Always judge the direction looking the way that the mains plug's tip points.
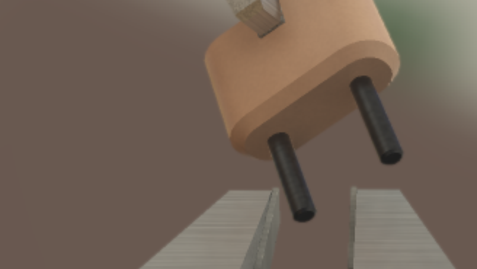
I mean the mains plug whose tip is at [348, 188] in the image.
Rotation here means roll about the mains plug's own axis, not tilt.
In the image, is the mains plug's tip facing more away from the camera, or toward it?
Toward
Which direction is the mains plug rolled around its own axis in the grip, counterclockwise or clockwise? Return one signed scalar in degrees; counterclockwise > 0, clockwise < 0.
2
